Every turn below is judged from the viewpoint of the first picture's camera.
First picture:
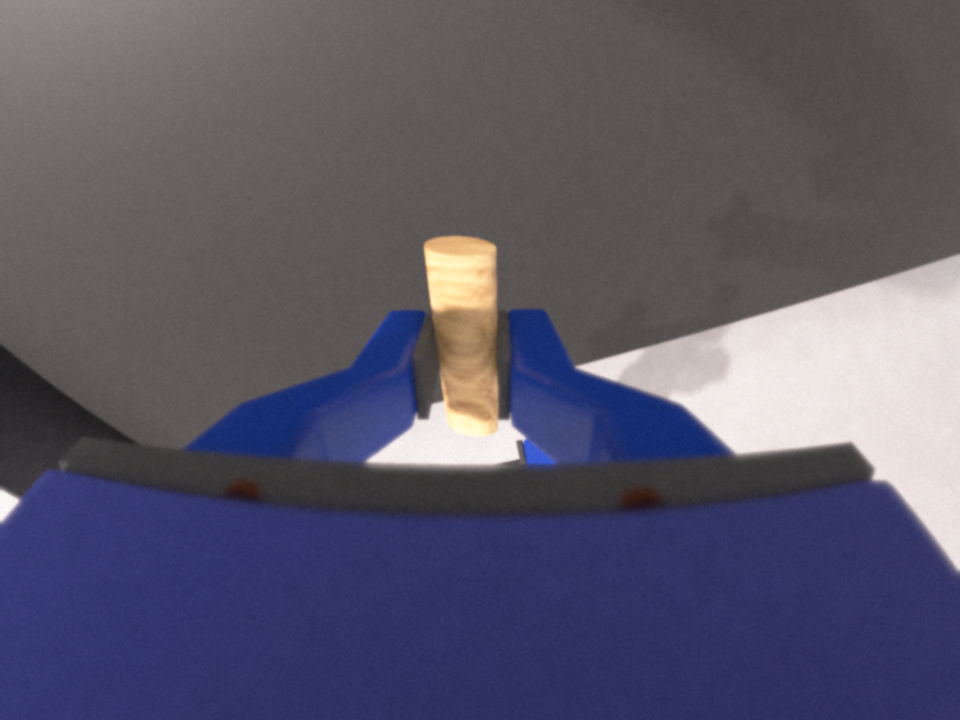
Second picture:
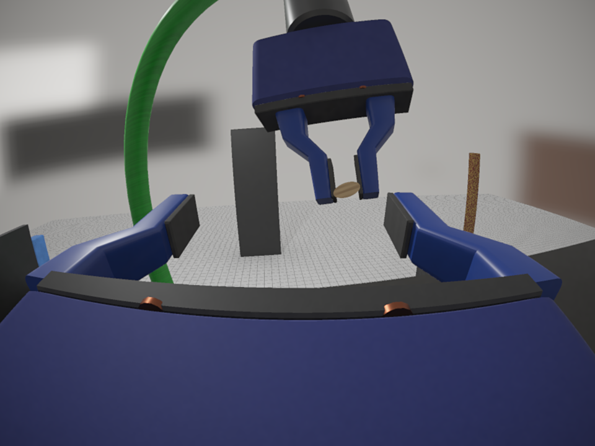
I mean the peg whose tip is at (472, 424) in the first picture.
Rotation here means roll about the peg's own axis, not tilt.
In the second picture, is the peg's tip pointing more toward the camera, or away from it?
Toward

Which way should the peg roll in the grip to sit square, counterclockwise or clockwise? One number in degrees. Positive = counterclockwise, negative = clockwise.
12.7
